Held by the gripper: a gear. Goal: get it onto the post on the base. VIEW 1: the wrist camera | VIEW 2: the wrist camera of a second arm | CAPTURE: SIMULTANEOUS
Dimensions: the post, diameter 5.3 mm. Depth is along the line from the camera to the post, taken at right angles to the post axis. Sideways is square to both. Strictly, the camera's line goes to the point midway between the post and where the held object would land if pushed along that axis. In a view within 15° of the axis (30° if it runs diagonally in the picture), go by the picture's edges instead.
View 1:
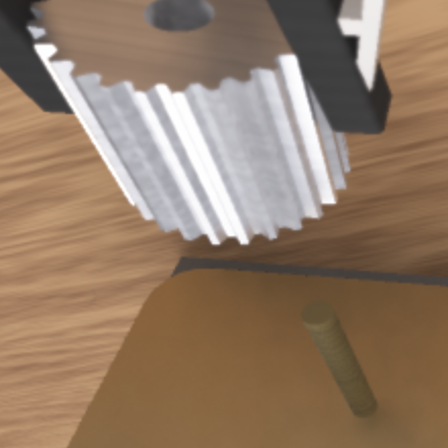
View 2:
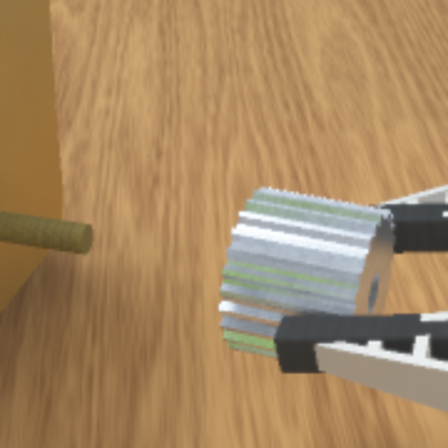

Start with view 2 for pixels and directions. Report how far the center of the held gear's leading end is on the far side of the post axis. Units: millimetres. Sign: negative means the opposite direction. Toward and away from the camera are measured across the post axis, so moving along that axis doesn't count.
3
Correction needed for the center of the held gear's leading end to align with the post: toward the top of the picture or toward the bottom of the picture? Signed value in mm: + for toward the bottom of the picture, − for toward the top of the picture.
-1
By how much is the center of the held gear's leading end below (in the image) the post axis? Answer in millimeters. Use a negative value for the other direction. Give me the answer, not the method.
1
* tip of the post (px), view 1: (317, 312)
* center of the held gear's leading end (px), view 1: (242, 168)
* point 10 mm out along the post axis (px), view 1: (297, 273)
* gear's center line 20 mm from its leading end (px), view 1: (184, 25)
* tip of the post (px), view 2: (87, 239)
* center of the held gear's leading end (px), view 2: (249, 268)
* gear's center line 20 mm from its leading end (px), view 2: (365, 291)
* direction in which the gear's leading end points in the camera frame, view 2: [-0.97, -0.19, 0.12]
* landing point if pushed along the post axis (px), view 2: (92, 244)
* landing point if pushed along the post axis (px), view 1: (310, 302)
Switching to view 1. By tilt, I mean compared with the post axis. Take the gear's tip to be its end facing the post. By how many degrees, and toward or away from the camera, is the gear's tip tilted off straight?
3 degrees, away from the camera.
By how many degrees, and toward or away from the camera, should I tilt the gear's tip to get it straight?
3 degrees, toward the camera.
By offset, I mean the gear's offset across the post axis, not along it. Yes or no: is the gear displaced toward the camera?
No
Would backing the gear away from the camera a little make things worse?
Yes
